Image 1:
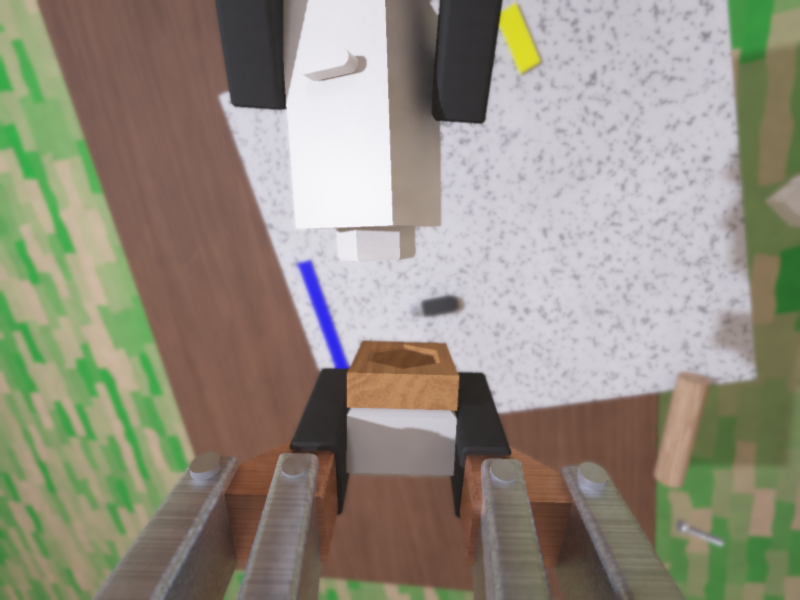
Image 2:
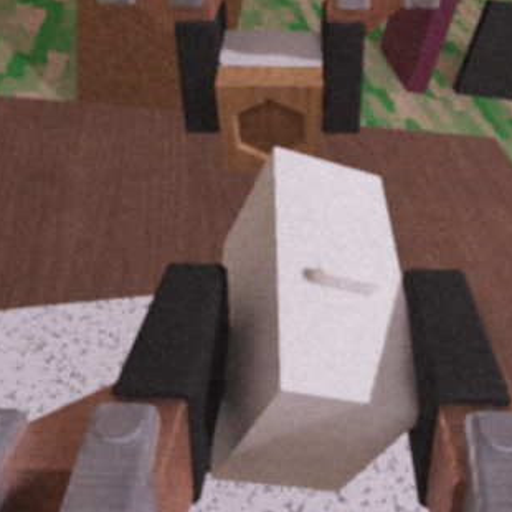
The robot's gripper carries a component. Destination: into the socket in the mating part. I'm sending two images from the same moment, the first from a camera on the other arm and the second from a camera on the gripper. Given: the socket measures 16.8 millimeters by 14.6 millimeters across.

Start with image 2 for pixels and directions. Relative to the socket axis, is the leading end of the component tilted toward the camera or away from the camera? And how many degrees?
1 degree away

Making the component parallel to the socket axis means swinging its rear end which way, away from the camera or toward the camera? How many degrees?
1 degree away

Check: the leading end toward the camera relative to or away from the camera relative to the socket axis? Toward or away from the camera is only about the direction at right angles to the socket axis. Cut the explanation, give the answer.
Toward

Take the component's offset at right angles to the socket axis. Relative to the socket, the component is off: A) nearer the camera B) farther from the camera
A

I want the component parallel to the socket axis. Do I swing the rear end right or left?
Left

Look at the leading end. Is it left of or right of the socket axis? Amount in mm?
5.9 mm right

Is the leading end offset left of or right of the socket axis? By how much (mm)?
5.9 mm right

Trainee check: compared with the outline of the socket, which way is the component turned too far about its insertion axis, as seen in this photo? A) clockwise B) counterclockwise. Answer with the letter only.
A

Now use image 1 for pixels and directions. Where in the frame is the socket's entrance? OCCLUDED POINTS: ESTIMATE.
(403, 355)

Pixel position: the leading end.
(377, 258)

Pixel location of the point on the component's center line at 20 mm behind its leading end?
(373, 160)

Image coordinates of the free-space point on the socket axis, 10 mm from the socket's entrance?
(405, 313)

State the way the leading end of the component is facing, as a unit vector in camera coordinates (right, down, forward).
[0.03, 0.98, 0.17]

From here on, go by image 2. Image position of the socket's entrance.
(271, 131)

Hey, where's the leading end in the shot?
(297, 187)

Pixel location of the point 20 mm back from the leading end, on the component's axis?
(302, 269)

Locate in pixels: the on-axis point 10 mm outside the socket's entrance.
(269, 161)

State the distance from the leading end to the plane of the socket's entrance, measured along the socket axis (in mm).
22.8

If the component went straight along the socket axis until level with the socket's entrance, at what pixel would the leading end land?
(298, 113)

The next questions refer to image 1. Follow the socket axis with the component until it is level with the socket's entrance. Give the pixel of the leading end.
(375, 361)
